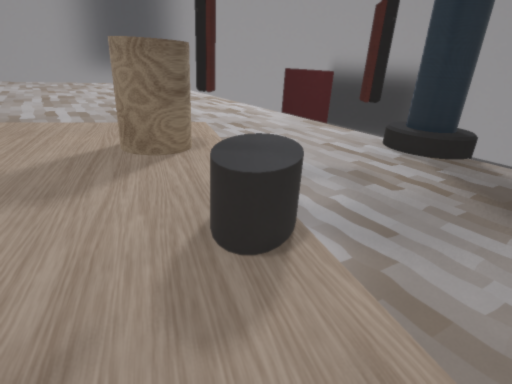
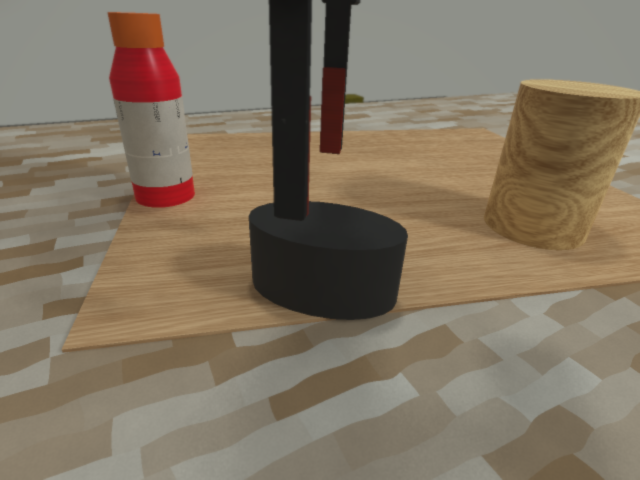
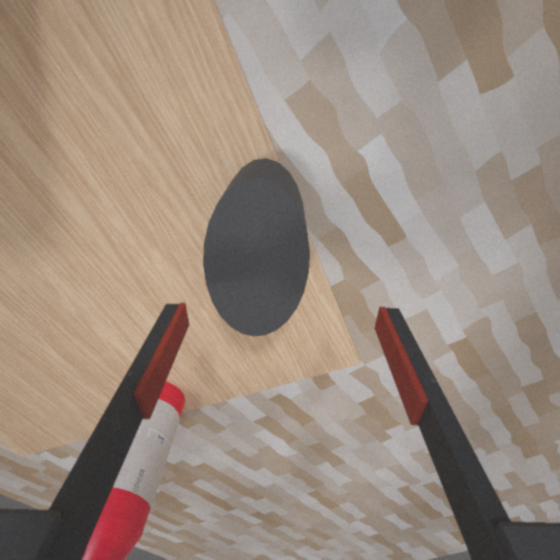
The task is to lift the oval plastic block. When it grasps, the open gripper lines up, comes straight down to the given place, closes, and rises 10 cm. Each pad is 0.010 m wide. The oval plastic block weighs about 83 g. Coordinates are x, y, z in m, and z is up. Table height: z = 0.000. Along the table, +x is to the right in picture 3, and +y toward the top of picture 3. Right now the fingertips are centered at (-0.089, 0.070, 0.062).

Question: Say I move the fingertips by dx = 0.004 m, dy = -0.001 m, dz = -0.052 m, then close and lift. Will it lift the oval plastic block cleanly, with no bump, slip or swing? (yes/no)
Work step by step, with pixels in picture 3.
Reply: Open fingertips: (226, 250) and (357, 252)
Their height above the table: 0.010 m
Way in: a finger hits the oval plastic block at (210, 269).
Answer: no

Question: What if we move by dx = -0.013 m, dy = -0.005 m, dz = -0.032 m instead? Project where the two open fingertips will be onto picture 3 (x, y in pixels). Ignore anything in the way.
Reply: (181, 277) and (327, 280)

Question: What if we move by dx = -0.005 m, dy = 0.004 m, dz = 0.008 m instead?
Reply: (163, 319) and (369, 324)

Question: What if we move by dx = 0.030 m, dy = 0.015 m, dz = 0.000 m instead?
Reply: (274, 277) and (479, 280)

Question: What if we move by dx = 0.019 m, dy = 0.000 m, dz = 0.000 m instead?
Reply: (243, 313) and (432, 317)

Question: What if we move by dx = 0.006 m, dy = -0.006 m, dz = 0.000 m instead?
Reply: (206, 327) and (389, 330)
